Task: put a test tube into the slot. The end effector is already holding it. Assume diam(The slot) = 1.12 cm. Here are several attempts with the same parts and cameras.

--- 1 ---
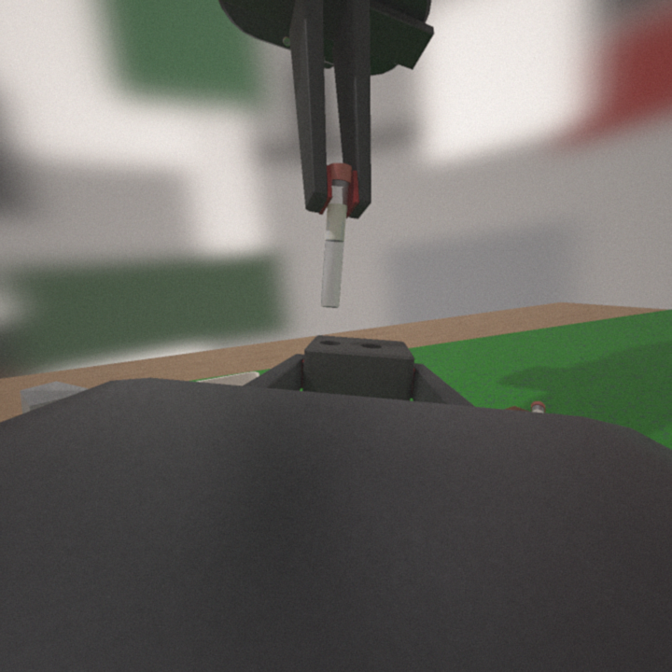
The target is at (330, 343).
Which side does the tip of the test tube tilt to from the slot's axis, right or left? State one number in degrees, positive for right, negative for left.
-1

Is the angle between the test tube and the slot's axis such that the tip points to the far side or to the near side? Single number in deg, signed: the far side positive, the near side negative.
0

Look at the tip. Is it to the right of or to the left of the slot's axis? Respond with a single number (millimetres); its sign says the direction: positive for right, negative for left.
-1.2

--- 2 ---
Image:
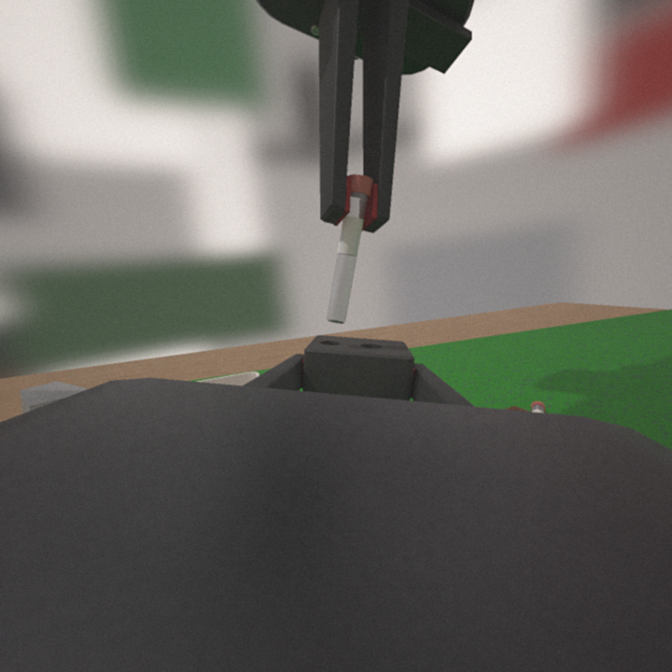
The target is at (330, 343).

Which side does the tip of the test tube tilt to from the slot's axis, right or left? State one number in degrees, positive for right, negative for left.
-6

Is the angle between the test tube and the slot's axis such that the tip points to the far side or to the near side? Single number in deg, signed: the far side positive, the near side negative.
2

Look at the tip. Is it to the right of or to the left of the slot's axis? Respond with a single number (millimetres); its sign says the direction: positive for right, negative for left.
2.2

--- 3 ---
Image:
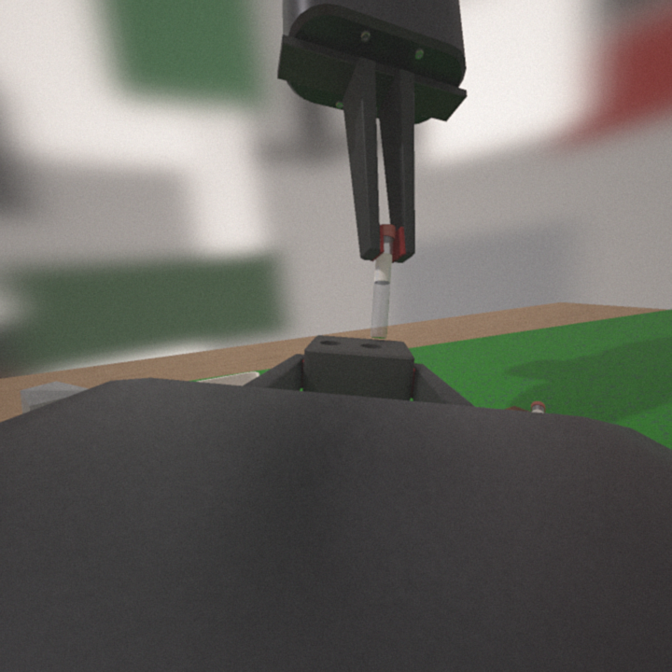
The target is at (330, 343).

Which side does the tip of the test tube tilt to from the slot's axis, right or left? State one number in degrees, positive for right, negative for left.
0

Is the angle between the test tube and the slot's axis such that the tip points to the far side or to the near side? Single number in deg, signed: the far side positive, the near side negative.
-16

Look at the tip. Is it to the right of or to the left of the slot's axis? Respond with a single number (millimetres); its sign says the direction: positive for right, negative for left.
26.2

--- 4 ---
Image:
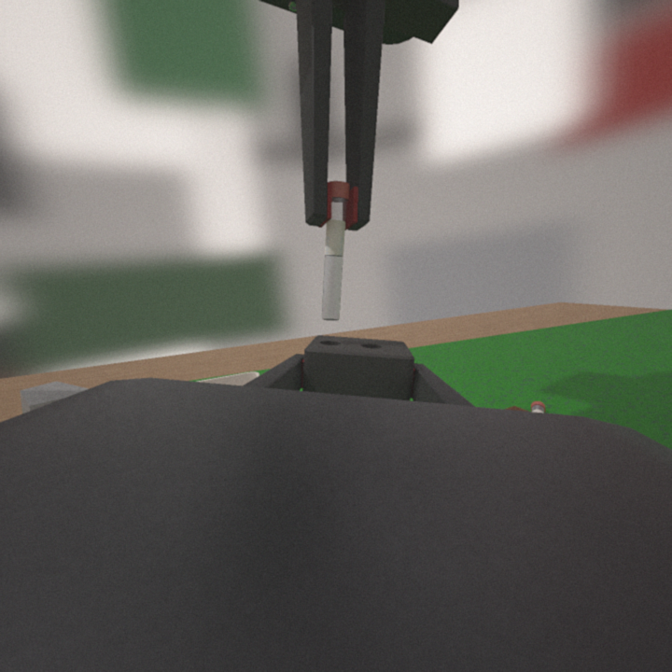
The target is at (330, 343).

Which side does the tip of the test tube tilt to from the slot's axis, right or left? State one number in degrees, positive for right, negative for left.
0

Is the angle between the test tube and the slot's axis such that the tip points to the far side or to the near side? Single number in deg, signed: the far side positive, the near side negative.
0

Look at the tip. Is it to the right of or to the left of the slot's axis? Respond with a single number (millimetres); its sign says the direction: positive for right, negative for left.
-0.6

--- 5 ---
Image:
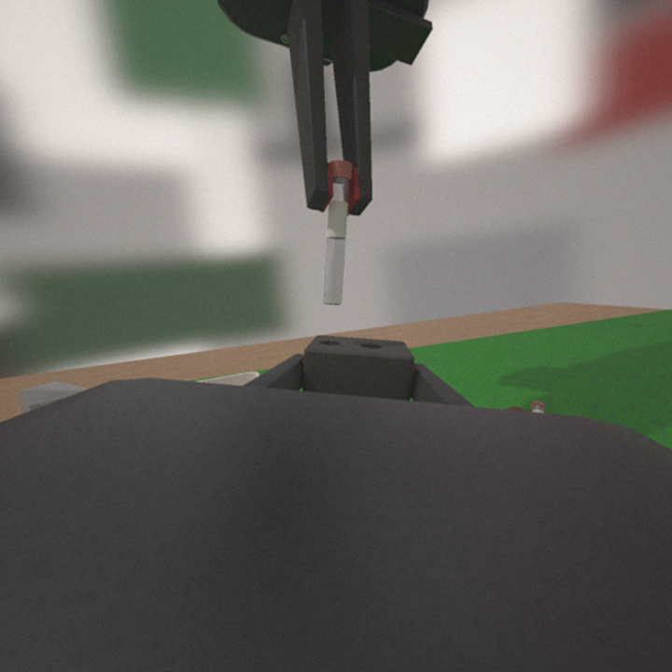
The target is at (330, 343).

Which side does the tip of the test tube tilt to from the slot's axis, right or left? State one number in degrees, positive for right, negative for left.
0

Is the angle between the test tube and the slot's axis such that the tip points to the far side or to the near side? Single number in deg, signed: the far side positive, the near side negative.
0

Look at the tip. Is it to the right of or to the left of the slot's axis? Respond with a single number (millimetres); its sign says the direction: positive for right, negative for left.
0.0

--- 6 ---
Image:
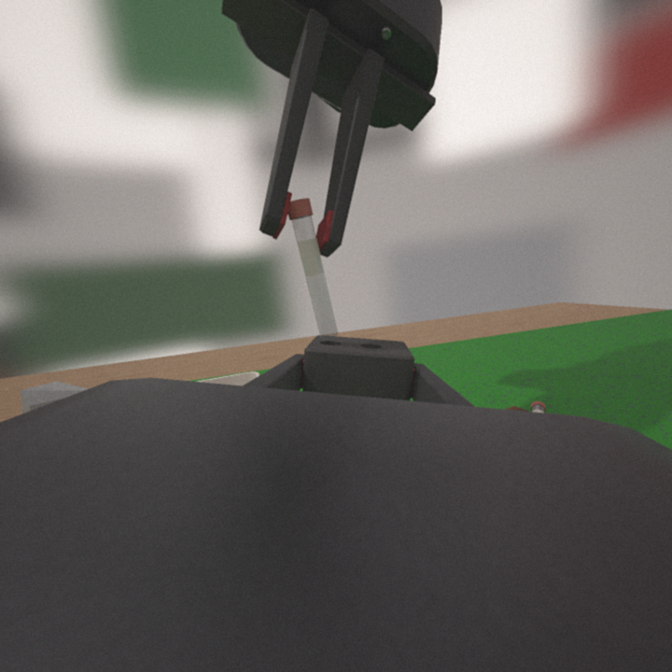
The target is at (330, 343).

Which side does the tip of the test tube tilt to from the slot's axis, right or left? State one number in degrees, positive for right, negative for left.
16

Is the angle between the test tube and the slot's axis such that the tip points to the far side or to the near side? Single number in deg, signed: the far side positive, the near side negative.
7

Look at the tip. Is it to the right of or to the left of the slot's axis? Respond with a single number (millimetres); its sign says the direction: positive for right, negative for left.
-0.6

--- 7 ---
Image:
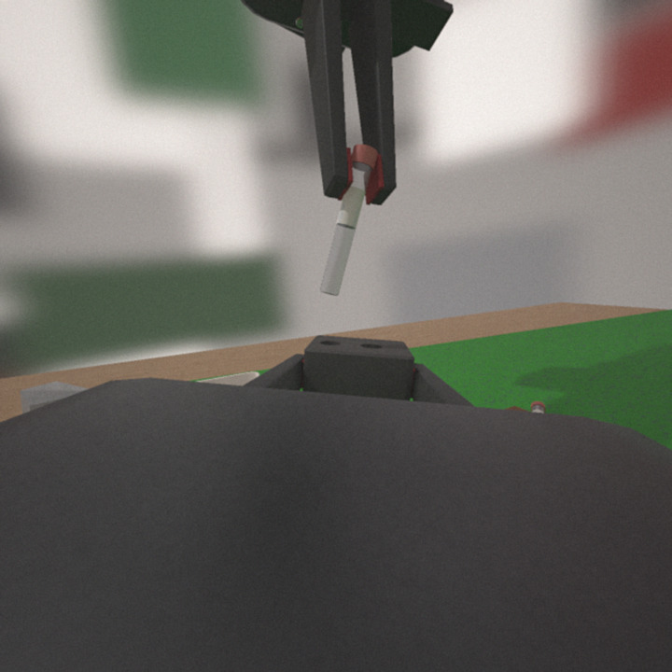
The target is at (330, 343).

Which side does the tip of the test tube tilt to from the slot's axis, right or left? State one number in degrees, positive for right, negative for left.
-11

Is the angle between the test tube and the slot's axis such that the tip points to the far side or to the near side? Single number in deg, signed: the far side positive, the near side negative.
1

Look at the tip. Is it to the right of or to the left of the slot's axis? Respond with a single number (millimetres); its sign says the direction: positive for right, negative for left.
-2.1
